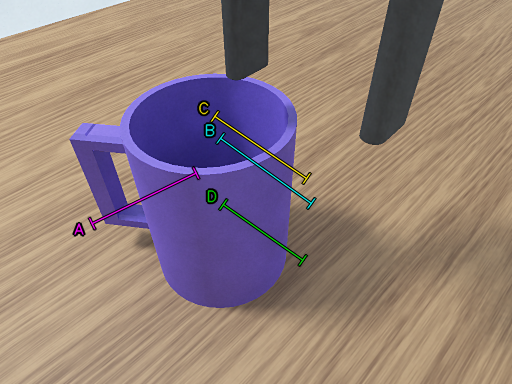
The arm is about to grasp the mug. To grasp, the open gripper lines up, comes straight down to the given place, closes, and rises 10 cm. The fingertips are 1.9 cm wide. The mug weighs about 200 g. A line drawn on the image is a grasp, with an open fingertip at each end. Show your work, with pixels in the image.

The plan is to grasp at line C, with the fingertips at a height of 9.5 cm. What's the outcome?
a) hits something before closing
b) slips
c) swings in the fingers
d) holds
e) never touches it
Open fingertips: (214, 116) and (306, 178)
Way in: clear.
Between the pads: nothing. They close 0.4 cm short of it.
Answer: e
